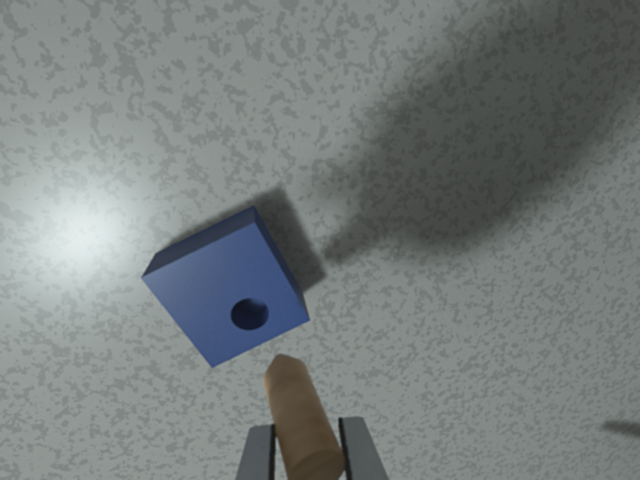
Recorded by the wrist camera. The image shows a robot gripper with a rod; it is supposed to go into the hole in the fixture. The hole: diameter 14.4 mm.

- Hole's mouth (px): (249, 314)
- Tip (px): (279, 359)
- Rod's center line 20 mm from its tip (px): (294, 403)
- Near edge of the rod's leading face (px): (279, 353)
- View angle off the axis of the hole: 33 deg
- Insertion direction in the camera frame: [-0.18, -0.38, 0.91]
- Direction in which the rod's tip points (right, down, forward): [-0.31, -0.36, 0.88]
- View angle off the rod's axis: 40 deg
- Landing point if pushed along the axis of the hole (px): (275, 320)

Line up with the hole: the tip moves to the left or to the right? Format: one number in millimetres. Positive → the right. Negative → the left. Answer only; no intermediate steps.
-9.5

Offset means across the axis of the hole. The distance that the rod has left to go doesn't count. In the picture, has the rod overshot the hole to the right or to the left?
It has overshot to the right.

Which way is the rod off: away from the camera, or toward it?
away

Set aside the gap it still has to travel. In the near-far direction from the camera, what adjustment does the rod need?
Move it nearer the camera.

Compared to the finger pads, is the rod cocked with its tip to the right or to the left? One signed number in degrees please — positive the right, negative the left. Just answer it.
-13
